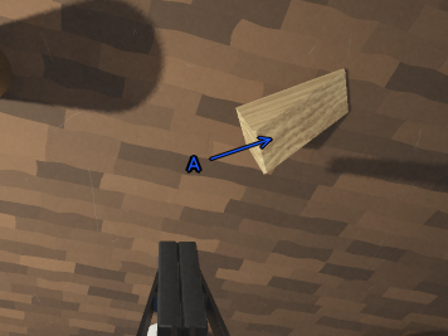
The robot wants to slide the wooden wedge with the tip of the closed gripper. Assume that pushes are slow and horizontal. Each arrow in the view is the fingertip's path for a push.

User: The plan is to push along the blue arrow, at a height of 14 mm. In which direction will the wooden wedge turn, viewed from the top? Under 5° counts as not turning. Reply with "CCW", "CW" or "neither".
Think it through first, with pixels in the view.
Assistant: The push goes from (211, 158) to (269, 139).
In the view, it goes mostly right.
The center of mass is at (283, 122).
The push's line passes below the center of mass.
Pushing right, below the center of mass, turns it counterclockwise.
Answer: CCW
